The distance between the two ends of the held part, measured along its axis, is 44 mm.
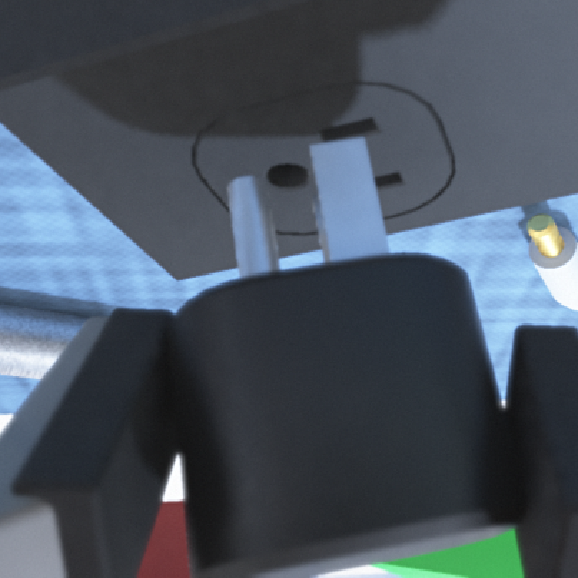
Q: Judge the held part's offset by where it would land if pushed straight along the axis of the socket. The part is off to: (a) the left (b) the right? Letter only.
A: a

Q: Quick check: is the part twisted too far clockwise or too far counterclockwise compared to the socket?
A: clockwise

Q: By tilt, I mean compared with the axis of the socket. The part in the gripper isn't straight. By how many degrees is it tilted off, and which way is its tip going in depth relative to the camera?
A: 6.7°, tip toward the camera

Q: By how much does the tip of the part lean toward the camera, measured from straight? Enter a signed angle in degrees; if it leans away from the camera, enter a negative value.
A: 6.7°

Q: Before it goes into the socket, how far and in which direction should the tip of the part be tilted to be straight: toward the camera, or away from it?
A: 6.7° away from the camera

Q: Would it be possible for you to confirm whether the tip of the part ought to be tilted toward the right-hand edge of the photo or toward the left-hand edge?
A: It ought to be tilted toward the right-hand edge.

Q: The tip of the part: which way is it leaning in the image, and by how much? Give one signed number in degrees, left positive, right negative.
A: 7.2°

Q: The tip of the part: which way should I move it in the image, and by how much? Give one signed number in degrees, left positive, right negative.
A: -7.2°

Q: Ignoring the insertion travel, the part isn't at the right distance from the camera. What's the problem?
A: It's too close to the camera.

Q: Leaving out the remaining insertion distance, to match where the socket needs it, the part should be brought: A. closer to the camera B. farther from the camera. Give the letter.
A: B

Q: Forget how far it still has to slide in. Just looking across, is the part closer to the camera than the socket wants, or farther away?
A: closer
